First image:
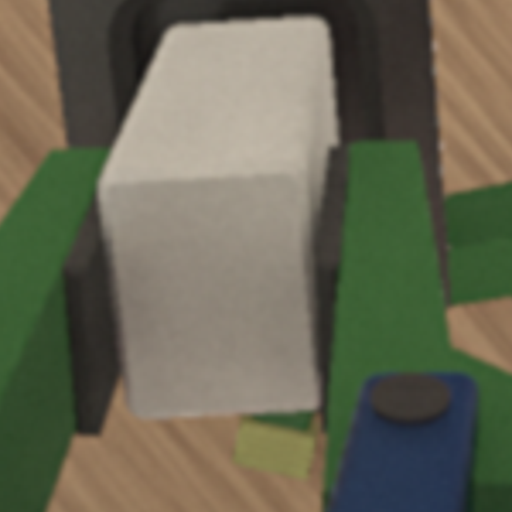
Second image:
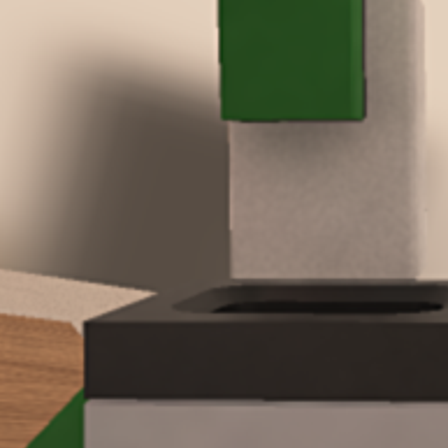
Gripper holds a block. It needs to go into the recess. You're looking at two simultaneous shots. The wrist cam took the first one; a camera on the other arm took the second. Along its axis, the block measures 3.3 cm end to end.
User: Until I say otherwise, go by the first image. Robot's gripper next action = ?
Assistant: It's lined up and straight, so slide it straight in.
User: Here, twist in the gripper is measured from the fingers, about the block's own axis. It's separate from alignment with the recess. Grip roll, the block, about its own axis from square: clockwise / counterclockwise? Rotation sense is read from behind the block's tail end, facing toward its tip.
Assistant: Counterclockwise
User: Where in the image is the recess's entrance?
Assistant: (250, 126)
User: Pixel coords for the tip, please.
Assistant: (255, 121)
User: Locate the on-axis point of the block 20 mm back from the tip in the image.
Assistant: (232, 217)
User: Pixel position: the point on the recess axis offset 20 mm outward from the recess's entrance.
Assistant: (227, 221)
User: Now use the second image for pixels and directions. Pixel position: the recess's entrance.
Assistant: (322, 297)
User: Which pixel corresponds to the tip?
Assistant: (333, 277)
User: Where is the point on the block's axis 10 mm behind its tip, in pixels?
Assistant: (332, 191)
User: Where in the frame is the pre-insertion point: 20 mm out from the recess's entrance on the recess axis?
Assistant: (320, 126)
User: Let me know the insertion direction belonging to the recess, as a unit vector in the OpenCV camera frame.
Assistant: [0.01, 1.00, 0.03]
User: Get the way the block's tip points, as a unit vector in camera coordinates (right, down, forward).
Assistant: [0.01, 1.00, 0.03]
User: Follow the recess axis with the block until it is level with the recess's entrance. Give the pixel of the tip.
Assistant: (334, 298)
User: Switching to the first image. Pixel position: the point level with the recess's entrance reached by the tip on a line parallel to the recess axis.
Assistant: (258, 111)
